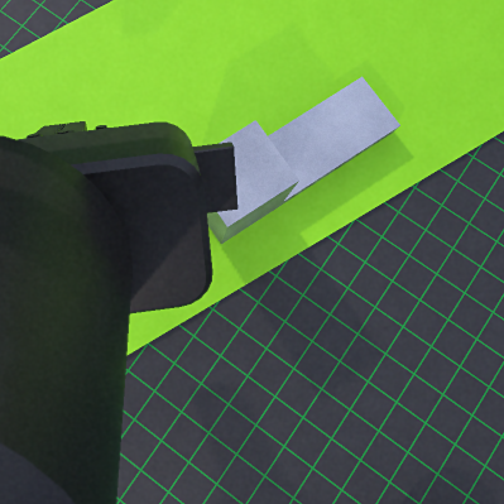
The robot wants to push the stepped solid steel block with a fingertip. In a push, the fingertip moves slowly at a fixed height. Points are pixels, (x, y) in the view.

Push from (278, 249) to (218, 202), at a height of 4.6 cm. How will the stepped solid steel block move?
It slides, and turns clockwise by about 20° (seen from above).
